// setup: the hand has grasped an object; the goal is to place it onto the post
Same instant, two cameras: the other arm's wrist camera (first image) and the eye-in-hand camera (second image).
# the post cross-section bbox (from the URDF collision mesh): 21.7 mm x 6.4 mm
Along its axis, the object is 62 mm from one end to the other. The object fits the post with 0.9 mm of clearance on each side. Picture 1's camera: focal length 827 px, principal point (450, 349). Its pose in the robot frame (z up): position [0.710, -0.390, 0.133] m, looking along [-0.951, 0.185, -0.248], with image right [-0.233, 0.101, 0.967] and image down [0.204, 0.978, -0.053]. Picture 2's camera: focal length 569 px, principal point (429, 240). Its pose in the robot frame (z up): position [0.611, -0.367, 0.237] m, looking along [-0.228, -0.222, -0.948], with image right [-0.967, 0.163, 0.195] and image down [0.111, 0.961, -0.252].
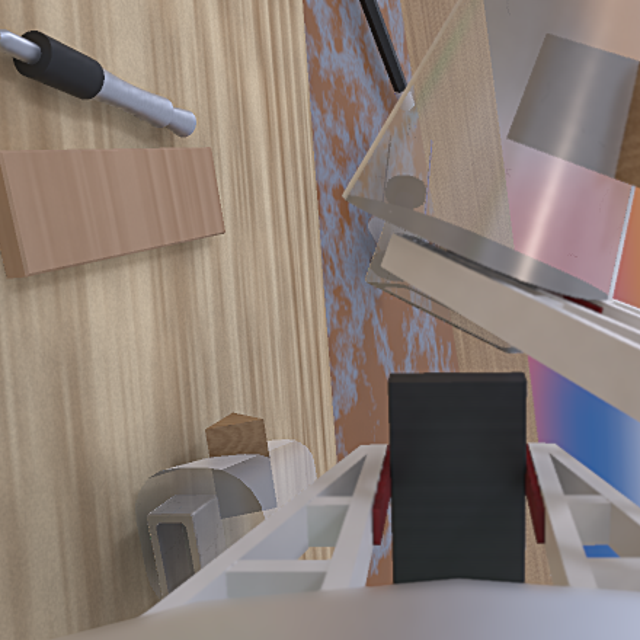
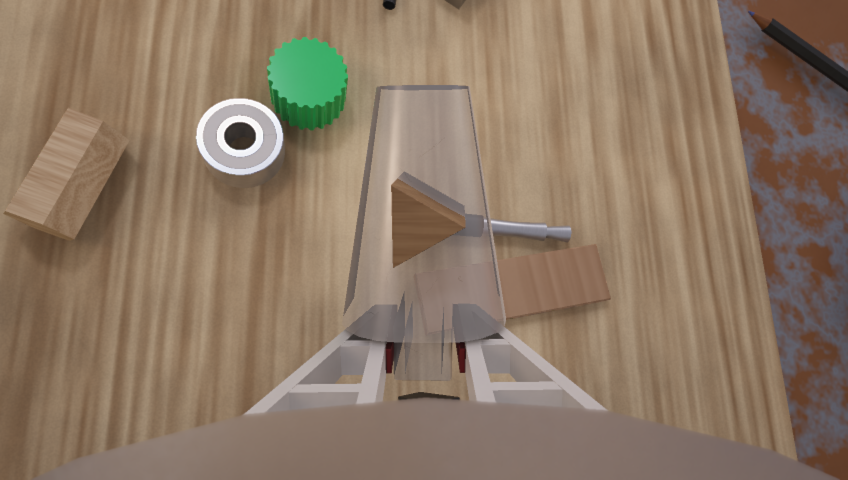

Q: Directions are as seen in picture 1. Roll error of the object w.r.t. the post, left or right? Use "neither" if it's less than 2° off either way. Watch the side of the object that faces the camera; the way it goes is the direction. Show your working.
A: Across its leading end, its midline runs from (383, 282) to (525, 353)
Matched to the post, that would run from (368, 285) to (533, 346)
So it's rolled about 30° left
Answer: Left
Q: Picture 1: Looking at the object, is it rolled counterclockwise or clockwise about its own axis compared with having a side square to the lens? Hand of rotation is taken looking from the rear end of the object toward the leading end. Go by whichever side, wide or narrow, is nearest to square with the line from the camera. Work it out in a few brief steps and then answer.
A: Across its leading end, its midline runs from (383, 282) to (525, 353)
Square to the camera, that would run from (369, 284) to (533, 347)
So it's rolled about 26° clockwise
Answer: Clockwise
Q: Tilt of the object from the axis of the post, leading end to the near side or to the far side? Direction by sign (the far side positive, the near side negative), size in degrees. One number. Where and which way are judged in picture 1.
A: 2
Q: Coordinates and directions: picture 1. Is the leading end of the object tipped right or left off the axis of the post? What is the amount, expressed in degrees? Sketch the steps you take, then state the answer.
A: Leading end at (451, 316)
30 mm back along its center line: (522, 133)
If it were straight, that would be at (449, 119)
The difference has a component of 72.5 px right
At about 6.64 px/mm, that's 72.5 / 6.64 = 10.9 mm
Its rear end leans asin(10.9 / 30) = 21° that way, so its leading end points left
Answer: 21° left
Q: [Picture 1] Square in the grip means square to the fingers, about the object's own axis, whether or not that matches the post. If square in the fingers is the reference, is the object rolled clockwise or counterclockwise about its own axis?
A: Clockwise
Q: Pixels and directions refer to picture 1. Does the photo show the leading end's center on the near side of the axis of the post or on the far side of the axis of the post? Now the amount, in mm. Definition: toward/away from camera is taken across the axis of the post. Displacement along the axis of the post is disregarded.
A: 1.7 mm to the far side
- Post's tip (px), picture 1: (457, 377)
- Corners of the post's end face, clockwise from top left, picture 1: (390, 373), (524, 371), (527, 381), (387, 382)
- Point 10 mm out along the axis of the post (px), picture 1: (456, 315)
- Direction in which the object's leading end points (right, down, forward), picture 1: [-0.35, 0.91, 0.23]
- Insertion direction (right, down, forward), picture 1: [0.01, 0.98, 0.21]
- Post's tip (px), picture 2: (426, 396)
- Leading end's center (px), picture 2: (426, 354)
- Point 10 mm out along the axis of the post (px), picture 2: (420, 353)
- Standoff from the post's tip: 9.5 mm
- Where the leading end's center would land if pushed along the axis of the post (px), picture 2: (431, 395)
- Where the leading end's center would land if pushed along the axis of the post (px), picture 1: (452, 374)
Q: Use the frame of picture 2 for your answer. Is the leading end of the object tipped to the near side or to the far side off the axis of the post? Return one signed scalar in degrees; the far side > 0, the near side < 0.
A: 20
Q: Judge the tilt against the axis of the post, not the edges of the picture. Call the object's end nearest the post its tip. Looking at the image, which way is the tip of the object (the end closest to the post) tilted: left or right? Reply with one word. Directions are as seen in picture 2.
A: left
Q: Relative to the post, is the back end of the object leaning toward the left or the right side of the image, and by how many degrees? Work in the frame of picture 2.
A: Toward the right side, 7 degrees
